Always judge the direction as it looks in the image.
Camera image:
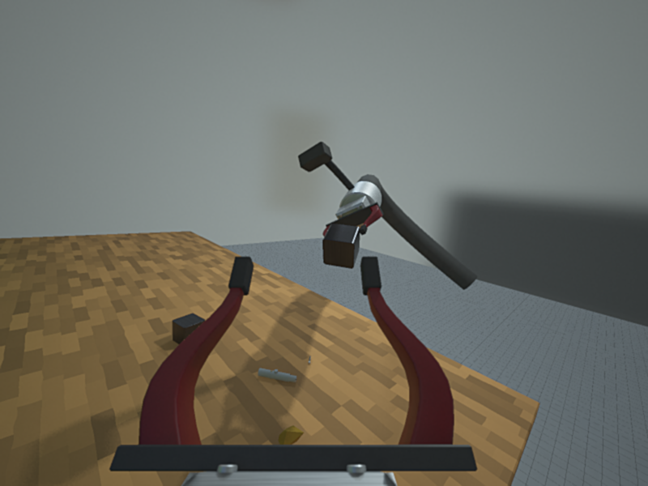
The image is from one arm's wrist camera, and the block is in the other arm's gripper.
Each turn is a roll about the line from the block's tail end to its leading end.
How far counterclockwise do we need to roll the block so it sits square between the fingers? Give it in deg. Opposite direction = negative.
31

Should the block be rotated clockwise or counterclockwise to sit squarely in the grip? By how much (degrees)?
31 degrees counterclockwise

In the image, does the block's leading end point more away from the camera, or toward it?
Toward
